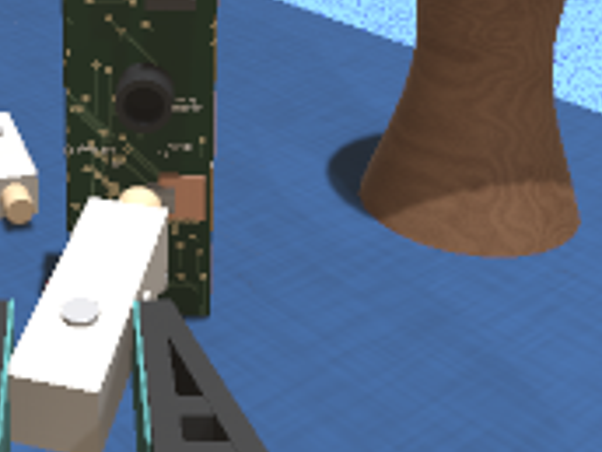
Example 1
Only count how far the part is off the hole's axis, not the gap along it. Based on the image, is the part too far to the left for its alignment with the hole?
No
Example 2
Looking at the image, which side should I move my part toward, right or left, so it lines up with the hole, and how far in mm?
Left, 1.3 mm
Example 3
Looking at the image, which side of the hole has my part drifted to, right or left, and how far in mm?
Right, 1.3 mm
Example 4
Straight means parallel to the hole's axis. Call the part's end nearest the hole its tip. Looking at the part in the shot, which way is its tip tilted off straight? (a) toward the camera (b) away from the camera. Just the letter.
a
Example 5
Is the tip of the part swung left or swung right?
It's swung right.
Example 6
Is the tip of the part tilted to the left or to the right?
The tip is tilted to the right.
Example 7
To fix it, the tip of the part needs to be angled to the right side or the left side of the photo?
It needs to be angled to the left side.
